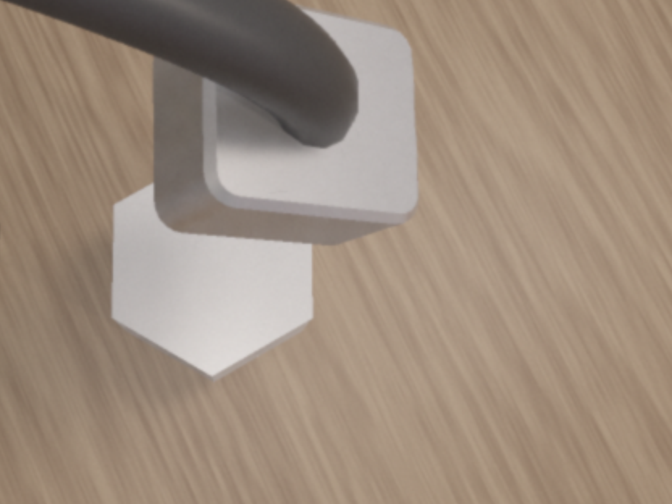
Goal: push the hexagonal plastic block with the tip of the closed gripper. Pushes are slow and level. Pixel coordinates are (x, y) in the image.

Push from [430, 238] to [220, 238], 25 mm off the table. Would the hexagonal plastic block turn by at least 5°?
Yes.
